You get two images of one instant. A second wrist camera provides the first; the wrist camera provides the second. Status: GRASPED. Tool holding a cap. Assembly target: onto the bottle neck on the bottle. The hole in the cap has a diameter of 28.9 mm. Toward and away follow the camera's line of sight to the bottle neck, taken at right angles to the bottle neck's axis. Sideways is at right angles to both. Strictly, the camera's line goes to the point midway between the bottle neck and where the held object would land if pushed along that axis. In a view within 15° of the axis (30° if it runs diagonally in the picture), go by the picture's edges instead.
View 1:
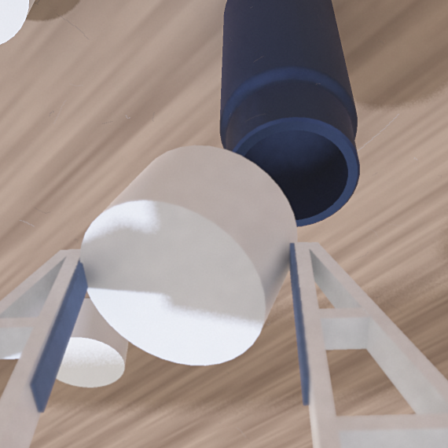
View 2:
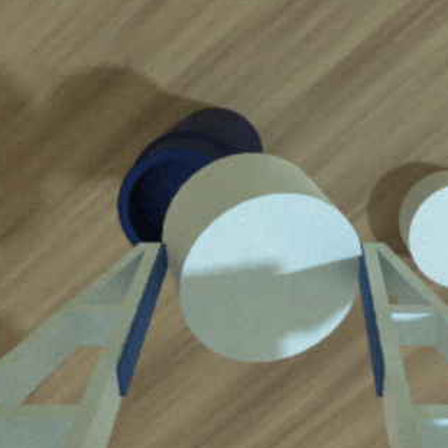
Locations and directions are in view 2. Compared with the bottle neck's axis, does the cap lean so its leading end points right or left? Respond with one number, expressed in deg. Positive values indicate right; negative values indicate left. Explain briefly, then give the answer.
Leading end at [245, 230]
20 mm back along its center line: [273, 279]
If it were straight, that would be at [236, 263]
The difference has a component of 41.0 px right
At about 5.88 px/mm, that's 41.0 / 5.88 = 7.0 mm
Its rear end leans asin(7.0 / 20) = 20° that way, so its leading end points left
So: -20

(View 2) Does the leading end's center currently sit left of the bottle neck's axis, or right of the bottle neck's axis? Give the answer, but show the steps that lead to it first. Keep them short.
Leading end at [245, 230], bottle neck at [178, 209]
Gap along the axis ≈ 14.7 mm
Pushed straight on, it lands at [250, 211]
Its miss has a component of 65.7 px right
Scale that way ≈ 4.61 px/mm
Offset = 65.7 / 4.61 = 14.3 mm
So: Right

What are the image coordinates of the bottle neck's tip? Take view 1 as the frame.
[292, 178]

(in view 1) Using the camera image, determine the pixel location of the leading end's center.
[213, 226]

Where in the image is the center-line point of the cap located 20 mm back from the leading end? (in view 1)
[171, 287]

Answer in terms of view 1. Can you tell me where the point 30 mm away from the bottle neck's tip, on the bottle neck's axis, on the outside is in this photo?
[302, 284]

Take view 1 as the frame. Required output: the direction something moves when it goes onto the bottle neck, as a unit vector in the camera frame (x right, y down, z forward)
[-0.01, -0.73, 0.68]

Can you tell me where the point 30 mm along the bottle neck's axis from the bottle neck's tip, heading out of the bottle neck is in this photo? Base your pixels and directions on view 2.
[150, 252]

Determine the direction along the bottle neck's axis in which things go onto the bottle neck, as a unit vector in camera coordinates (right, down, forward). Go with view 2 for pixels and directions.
[0.00, -0.21, 0.98]

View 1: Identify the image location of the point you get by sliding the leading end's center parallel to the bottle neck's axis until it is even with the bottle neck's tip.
[215, 178]
